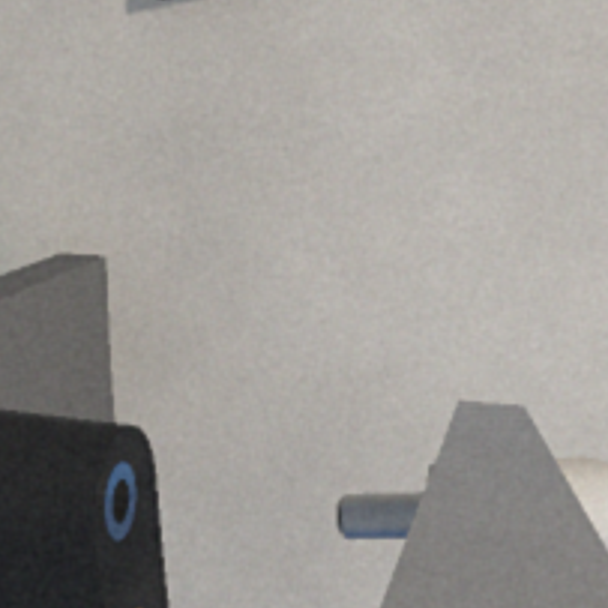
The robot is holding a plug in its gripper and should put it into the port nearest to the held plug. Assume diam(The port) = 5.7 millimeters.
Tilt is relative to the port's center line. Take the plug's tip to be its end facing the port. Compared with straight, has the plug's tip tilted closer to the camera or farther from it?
Farther from the camera.
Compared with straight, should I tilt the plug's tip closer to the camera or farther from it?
Closer to the camera.
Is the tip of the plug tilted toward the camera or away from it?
away
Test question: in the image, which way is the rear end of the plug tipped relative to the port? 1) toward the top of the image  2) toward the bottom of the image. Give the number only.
1
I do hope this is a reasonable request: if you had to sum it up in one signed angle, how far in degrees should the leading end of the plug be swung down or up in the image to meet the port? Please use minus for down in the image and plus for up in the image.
+5°
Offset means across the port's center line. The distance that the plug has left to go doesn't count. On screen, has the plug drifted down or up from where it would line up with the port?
Up
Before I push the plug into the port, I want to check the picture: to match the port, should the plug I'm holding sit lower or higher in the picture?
lower
